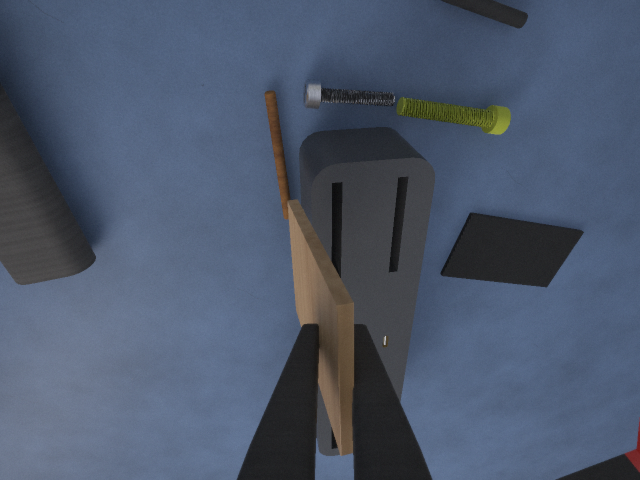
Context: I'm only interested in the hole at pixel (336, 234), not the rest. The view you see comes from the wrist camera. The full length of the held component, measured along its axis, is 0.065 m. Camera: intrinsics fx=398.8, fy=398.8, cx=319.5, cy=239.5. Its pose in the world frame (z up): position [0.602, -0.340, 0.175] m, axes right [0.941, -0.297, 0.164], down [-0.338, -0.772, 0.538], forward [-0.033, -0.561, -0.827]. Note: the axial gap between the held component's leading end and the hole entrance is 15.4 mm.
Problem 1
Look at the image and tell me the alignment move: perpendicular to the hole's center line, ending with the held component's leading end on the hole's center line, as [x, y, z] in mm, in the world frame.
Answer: [17.2, -6.5, 0.0]
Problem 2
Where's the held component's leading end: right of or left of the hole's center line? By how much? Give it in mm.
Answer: 17.7 mm left
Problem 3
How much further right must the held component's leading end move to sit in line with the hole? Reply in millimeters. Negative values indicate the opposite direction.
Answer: 17.7
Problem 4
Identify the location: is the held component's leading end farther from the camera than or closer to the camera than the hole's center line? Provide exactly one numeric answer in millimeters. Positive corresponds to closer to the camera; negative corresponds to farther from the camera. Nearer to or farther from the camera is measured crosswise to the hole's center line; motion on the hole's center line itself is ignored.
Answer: 5.2
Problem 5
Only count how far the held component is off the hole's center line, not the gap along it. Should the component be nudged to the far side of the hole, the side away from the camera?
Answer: Yes
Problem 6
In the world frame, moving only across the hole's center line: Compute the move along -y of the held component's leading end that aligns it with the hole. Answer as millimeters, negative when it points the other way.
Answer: 6.5
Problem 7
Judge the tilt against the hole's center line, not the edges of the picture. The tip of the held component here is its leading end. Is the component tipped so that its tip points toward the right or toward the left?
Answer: Its tip points toward the left.
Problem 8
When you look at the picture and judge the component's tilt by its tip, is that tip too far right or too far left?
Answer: The tip is too far left.
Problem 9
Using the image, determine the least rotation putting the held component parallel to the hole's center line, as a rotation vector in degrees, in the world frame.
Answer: [6, -6, 0]
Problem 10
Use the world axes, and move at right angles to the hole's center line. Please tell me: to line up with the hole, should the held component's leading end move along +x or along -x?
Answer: +x
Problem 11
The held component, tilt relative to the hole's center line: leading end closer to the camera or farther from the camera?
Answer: farther
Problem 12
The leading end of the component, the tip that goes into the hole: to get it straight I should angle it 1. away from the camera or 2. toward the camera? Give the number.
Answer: 2
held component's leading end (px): (296, 257)
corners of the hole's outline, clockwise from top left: (331, 182), (342, 182), (340, 277), (331, 279)
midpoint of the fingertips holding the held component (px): (334, 333)
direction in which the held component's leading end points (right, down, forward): [-0.23, -0.42, 0.88]
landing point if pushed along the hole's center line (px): (292, 236)
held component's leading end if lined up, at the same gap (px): (344, 255)
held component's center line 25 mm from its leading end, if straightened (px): (305, 302)
